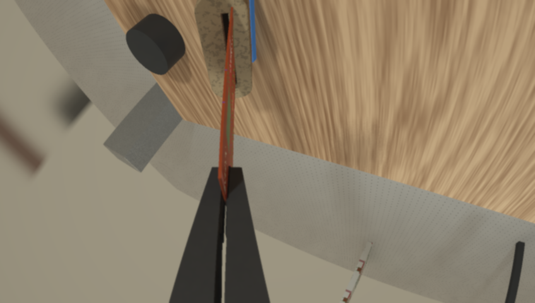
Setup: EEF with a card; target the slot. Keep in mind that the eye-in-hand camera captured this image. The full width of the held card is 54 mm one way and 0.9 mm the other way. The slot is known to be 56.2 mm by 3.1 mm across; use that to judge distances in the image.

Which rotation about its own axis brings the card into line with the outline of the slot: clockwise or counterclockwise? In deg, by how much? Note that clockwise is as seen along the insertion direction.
counterclockwise, 4°

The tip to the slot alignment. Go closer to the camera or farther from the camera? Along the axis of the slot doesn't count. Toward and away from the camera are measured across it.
farther

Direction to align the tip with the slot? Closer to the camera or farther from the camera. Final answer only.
farther
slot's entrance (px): (230, 56)
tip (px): (233, 48)
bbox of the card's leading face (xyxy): [231, 9, 235, 80]

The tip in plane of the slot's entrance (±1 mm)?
yes
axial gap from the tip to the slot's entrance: 0.2 mm
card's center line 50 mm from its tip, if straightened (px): (229, 124)
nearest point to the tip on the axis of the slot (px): (230, 56)
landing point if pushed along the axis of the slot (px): (233, 48)
